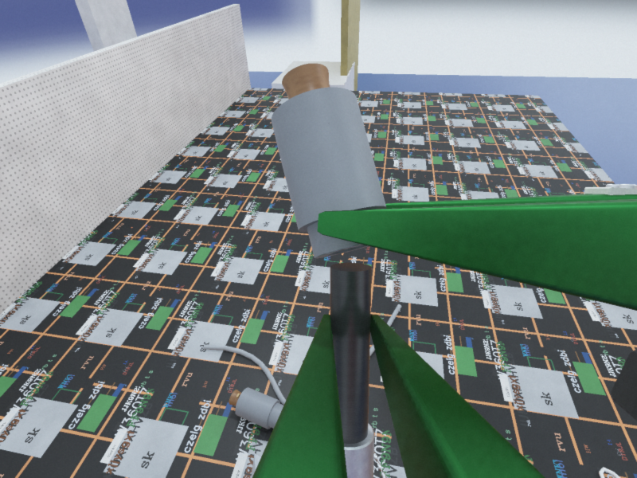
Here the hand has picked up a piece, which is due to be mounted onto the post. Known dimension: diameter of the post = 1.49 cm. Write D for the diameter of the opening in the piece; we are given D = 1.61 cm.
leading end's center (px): (349, 249)
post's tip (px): (350, 266)
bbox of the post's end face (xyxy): [330, 262, 371, 271]
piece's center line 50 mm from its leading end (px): (316, 119)
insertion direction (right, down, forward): [0.00, 0.99, 0.15]
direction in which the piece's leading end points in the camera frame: [0.24, 0.97, -0.10]
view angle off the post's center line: 78°
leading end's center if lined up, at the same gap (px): (351, 249)
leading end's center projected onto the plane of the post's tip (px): (349, 266)
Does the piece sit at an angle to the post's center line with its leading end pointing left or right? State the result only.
right
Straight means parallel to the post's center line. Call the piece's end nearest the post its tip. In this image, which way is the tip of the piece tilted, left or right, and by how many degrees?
Right, 15 degrees
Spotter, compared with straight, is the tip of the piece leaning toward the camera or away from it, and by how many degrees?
Toward the camera, 13°
